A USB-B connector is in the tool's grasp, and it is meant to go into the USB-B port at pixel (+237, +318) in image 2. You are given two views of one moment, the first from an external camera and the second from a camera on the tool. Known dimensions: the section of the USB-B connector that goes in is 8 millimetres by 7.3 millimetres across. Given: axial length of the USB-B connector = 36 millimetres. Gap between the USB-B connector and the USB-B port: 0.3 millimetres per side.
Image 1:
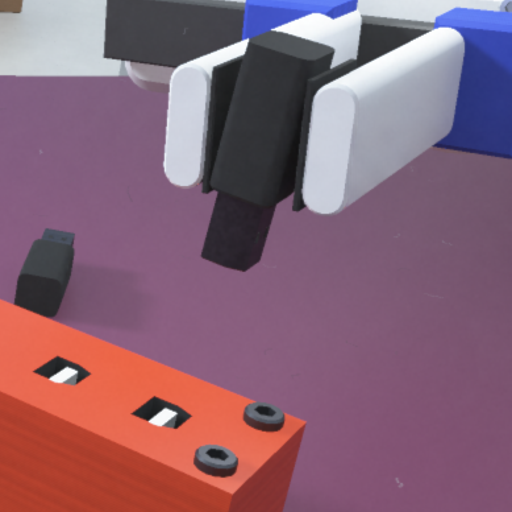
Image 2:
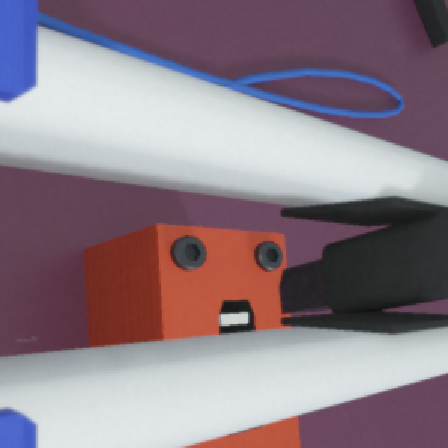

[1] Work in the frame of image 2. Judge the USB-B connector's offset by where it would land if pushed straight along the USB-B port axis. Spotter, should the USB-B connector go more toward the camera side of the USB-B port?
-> No
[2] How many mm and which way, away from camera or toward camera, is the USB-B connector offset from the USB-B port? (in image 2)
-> 6.6 mm toward the camera.
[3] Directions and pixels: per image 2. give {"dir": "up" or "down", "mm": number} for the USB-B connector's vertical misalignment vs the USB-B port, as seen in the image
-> {"dir": "up", "mm": 3.6}
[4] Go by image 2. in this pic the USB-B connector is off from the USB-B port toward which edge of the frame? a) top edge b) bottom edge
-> a
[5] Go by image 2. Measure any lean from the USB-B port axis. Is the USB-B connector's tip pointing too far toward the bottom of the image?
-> Yes
